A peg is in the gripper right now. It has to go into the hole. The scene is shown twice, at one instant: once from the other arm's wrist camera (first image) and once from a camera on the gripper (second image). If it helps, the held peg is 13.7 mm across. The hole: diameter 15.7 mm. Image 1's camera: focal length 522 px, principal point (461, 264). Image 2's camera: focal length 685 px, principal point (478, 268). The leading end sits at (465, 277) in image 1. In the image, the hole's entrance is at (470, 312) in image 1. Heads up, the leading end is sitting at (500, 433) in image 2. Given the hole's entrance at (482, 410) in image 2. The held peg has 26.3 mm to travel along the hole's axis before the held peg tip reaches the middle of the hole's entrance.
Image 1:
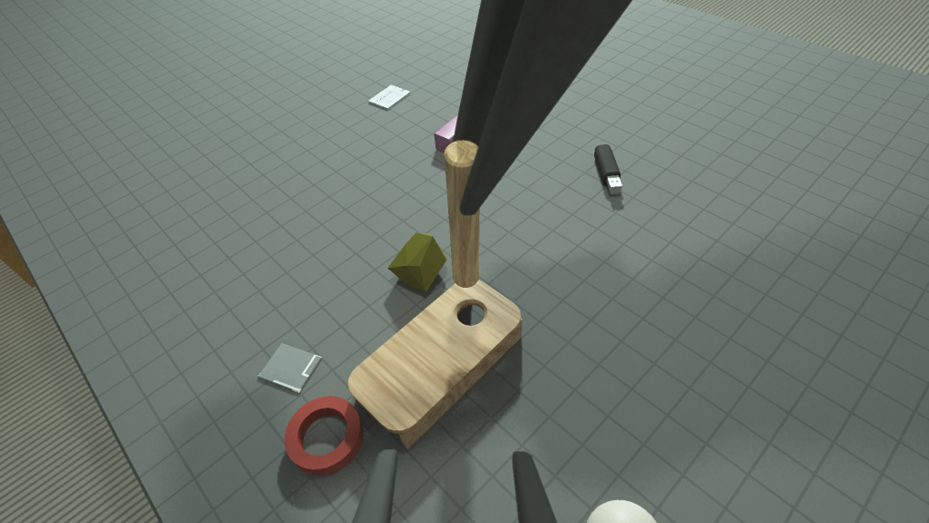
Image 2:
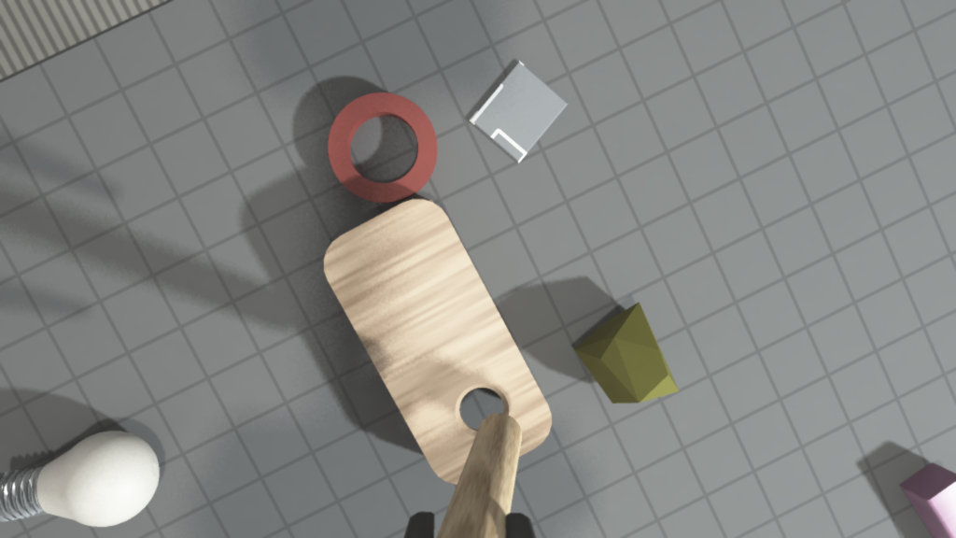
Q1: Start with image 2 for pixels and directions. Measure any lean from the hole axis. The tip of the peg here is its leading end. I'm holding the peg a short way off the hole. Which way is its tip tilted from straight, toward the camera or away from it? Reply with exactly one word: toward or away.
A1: away

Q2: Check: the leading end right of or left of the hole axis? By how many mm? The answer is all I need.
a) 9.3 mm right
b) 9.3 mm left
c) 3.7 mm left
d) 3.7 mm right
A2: d

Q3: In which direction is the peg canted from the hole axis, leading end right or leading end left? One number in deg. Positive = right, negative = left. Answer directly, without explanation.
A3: 9

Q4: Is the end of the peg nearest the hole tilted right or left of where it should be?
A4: right

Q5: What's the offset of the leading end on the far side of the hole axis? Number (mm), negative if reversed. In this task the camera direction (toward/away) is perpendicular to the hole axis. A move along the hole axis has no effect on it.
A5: 1.2

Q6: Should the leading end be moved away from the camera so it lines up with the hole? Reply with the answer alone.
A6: No

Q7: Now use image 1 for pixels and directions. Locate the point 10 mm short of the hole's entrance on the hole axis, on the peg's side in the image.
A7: (469, 301)

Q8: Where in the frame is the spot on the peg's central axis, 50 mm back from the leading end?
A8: (464, 221)

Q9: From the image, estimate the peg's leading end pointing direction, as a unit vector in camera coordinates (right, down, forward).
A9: [0.02, 0.52, 0.85]

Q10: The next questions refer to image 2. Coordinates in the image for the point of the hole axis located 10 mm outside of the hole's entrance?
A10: (484, 418)

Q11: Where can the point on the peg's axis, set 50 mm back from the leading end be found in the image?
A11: (483, 495)

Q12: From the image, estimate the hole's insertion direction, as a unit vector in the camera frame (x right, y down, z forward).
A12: [-0.06, -0.06, 1.00]

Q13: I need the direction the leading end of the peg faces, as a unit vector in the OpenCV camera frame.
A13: [0.11, -0.06, 0.99]

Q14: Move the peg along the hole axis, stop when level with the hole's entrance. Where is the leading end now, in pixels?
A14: (493, 411)

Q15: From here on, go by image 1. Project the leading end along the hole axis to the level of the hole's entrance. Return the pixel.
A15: (468, 307)

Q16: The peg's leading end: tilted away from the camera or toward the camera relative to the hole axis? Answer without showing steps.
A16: Away

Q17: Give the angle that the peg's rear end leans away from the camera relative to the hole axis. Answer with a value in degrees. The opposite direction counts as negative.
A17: -10
